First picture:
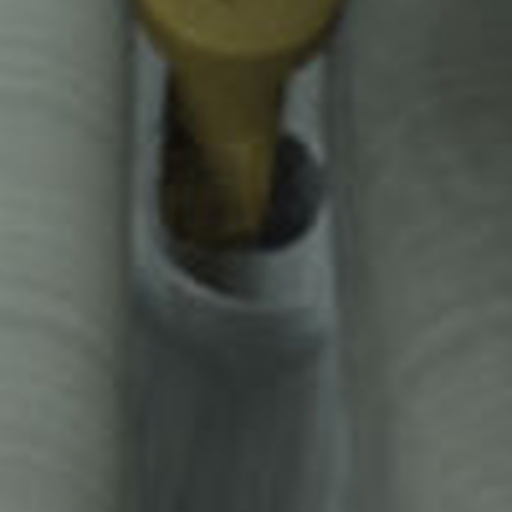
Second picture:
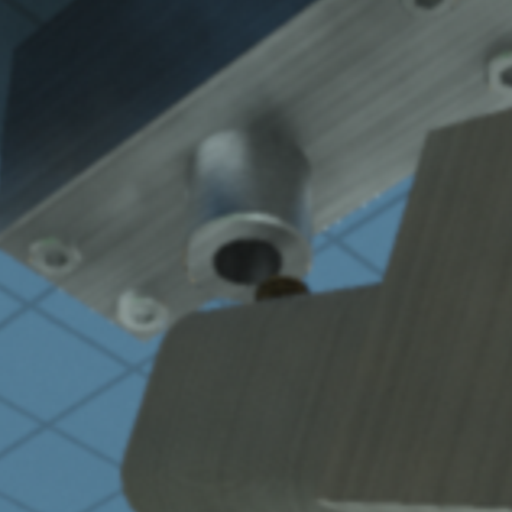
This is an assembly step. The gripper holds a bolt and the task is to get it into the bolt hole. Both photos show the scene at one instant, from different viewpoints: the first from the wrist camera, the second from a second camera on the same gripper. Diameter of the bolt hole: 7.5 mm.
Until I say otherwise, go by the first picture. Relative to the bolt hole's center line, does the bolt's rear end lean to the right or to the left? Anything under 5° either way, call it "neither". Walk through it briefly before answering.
Tip at (211, 203)
20 mm back along its center line: (229, 57)
If it were straight, that would be at (228, 56)
The difference has a component of 0.9 px to the right
At about 21.64 px/mm, that's 0.9 / 21.64 = 0.0 mm
Its rear end leans asin(0.0 / 20) = 0° that way
Answer: neither
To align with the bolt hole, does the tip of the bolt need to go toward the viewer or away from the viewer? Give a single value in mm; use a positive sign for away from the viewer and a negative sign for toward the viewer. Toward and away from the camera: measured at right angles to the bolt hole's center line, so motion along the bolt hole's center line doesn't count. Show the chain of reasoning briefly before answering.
The first picture: tip at (211, 203), bolt hole at (257, 188)
The second picture: tip at (282, 292), bolt hole at (247, 262)
Let g be the gap along the axis, d the offset away from the first picture's camera, and s the offset to the right in the first picture
s ≈ -2.3 mm
In the first picture it looks -1.2 mm out along the axis: 0.34 g + 0.94 d + 0.02 s = -1.2
In the second picture it looks 3.1 mm out along the axis: 0.74 g + 0.5 d - 0.45 s = 3.1
Solving: g = 4.8 mm, d = -3.0 mm
Answer: 3.0
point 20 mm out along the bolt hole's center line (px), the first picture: (279, 45)
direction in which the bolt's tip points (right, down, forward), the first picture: [-0.02, 0.50, 0.87]
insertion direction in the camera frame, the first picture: [-0.02, 0.50, 0.87]
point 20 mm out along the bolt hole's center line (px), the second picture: (245, 414)
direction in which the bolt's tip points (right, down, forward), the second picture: [0.01, -0.81, 0.59]
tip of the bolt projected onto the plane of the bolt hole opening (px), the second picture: (282, 258)
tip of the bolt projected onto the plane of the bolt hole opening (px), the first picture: (208, 233)
